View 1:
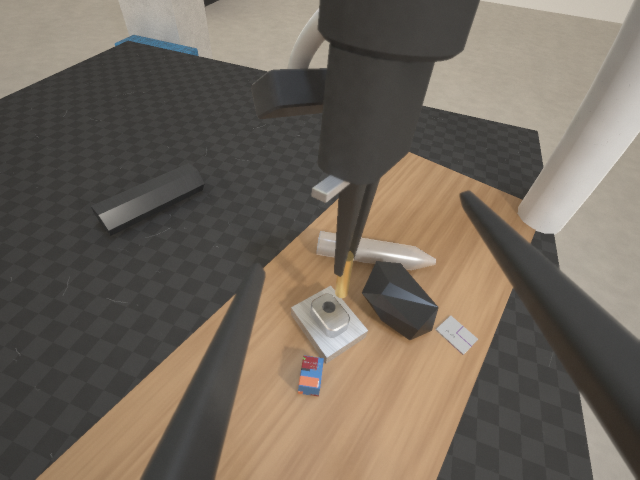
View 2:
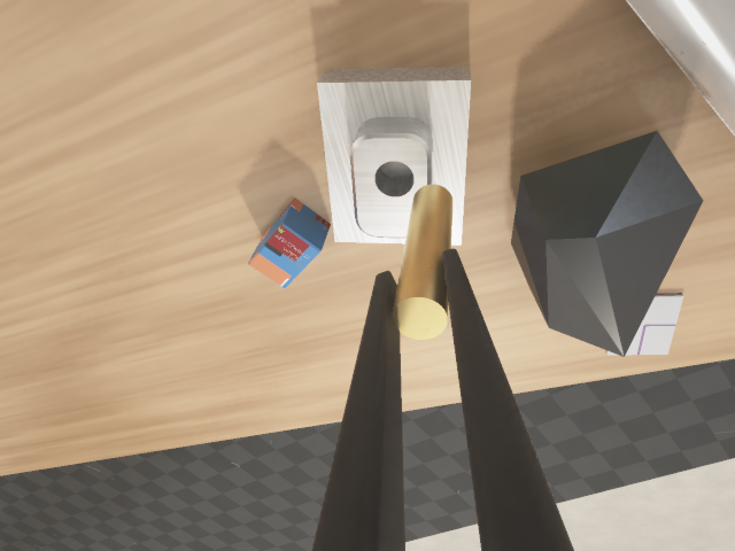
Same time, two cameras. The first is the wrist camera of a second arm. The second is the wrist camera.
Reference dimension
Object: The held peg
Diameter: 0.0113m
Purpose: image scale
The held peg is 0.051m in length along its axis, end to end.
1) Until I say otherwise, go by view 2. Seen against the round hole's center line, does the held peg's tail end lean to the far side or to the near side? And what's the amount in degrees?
Near side, 1°
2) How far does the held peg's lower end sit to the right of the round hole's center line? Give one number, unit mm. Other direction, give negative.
12
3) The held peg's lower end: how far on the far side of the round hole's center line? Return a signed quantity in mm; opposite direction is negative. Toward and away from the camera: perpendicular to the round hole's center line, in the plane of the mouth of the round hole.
-1
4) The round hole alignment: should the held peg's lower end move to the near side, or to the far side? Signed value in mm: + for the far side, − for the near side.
1
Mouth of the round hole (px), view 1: (328, 307)
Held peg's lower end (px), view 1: (341, 292)
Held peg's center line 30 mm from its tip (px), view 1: (344, 272)
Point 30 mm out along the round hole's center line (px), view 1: (331, 288)
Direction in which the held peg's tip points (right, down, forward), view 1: [-0.03, 0.67, 0.74]
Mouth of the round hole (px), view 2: (394, 179)
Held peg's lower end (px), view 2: (432, 202)
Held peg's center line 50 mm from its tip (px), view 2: (419, 317)
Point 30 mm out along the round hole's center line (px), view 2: (383, 232)
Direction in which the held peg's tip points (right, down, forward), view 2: [0.15, -0.58, 0.80]
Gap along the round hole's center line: 14 mm
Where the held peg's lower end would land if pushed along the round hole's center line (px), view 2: (434, 180)
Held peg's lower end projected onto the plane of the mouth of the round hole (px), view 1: (339, 301)
